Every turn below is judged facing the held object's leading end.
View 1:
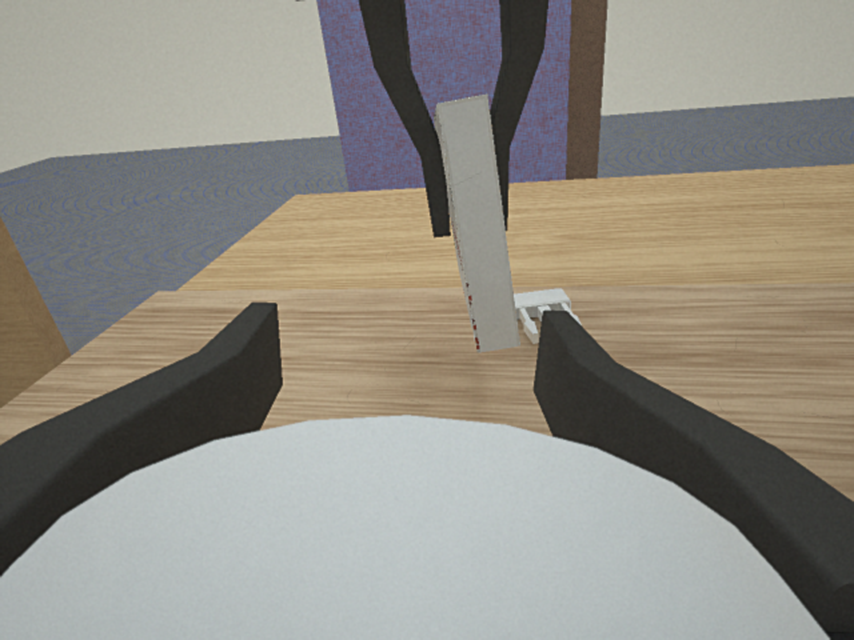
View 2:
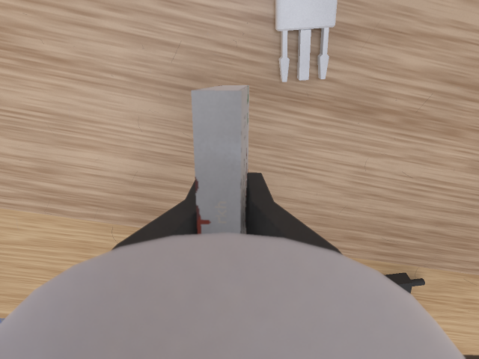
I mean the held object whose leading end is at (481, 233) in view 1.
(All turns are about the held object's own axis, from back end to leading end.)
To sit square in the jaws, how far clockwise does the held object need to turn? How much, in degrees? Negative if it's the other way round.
+4.6
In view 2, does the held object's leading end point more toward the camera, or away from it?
away
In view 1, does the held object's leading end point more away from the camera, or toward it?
toward
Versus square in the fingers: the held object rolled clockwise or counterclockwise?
counterclockwise
